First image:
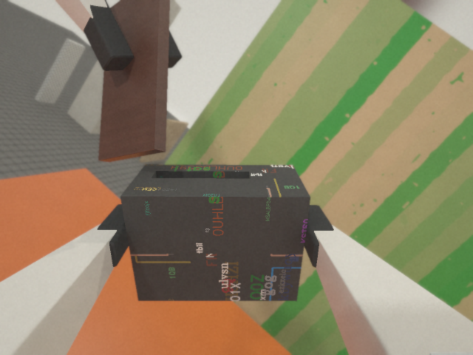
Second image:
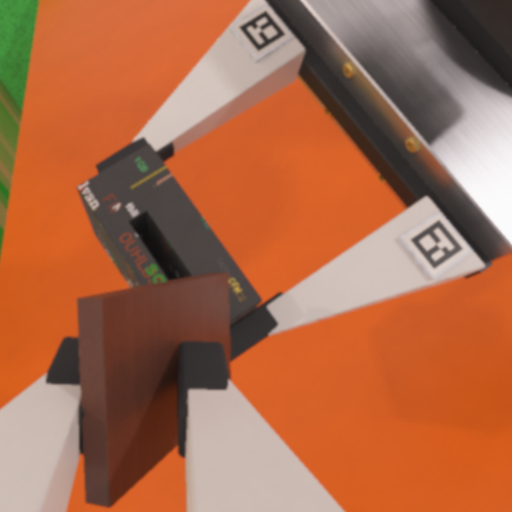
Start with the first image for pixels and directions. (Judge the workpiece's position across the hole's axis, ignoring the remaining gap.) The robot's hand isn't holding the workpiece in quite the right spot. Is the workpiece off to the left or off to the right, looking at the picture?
It's off to the left.
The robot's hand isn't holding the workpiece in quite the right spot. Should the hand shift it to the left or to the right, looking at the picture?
It should shift it to the right.
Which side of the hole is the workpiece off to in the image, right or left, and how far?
Left, 26.4 mm
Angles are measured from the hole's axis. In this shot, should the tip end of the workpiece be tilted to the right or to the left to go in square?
It should be tilted to the right.
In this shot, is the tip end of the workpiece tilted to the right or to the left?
It's tilted to the left.
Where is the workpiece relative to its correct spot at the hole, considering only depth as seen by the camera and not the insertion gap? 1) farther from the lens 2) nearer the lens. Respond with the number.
1
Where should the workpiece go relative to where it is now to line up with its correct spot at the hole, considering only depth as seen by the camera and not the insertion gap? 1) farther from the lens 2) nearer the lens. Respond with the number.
2
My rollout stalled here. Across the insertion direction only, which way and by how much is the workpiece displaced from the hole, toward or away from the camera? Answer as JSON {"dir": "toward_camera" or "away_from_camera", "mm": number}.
{"dir": "away_from_camera", "mm": 7.3}
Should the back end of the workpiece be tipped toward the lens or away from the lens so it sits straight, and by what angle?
Toward the lens, 30°
